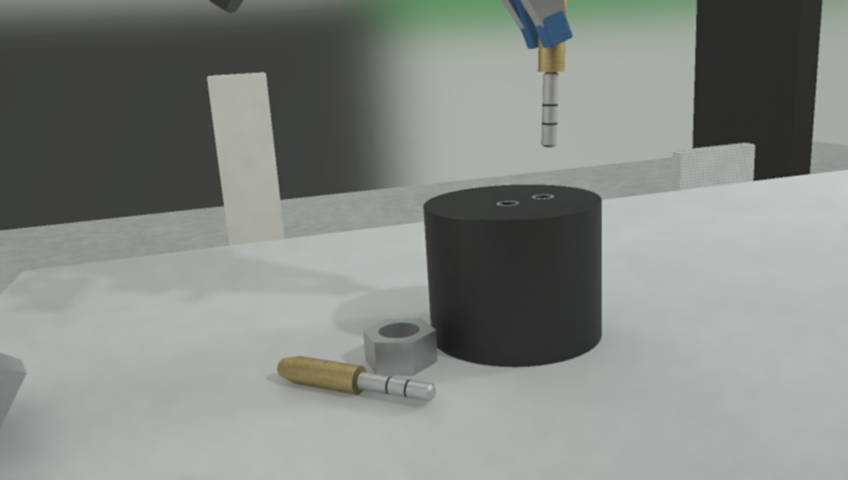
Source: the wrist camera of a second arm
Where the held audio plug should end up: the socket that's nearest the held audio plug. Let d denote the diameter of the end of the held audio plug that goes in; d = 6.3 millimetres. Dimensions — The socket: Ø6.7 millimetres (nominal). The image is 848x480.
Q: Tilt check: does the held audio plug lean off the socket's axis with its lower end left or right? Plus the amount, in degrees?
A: left, 2.8 degrees

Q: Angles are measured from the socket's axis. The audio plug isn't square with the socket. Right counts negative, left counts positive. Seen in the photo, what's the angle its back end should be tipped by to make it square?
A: 2.8°

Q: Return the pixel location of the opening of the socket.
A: (542, 196)

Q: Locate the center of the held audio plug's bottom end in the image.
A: (548, 146)

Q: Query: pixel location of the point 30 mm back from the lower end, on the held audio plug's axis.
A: (551, 71)

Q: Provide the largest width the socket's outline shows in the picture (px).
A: 16 px

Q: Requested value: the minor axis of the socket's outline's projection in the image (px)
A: 3 px

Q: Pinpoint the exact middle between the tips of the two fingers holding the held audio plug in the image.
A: (549, 43)

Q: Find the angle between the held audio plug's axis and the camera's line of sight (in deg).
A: 83.9 degrees

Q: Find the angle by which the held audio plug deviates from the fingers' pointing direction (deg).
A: 23.2 degrees

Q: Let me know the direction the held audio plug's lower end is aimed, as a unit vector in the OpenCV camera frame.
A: [0.01, 0.97, 0.23]

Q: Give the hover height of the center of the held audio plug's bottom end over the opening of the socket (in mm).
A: 20.9 mm

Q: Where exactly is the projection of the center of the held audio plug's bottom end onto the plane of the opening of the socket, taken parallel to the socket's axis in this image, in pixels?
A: (549, 196)

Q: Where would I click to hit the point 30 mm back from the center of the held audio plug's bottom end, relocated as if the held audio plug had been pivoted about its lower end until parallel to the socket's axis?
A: (547, 72)
